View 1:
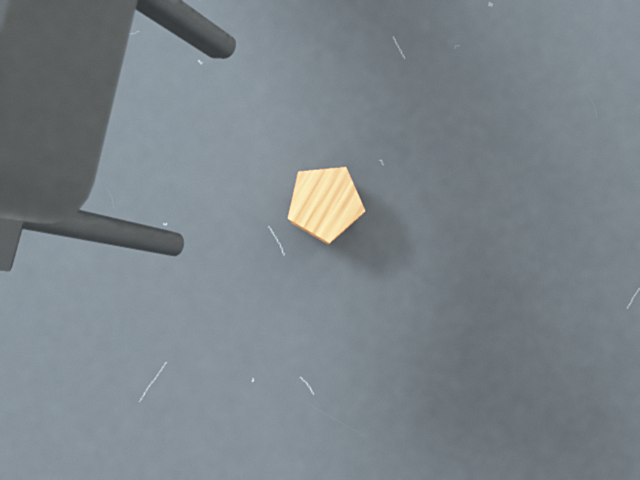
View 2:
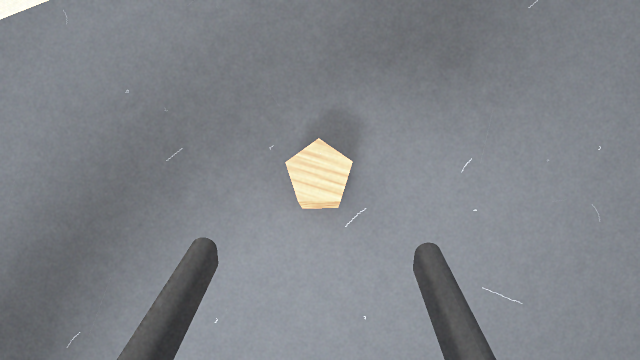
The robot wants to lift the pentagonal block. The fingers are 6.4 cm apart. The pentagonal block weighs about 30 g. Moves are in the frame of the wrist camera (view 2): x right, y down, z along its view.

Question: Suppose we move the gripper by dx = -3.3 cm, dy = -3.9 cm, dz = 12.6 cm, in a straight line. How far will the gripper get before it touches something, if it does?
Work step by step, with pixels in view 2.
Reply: Path of the gripper's tip: (315, 256) to (267, 158)
Height above the table: 15.0 cm to 3.2 cm
After 11.9 cm, a finger hits the pentagonal block at (329, 175).
Answer: About 11.9 cm
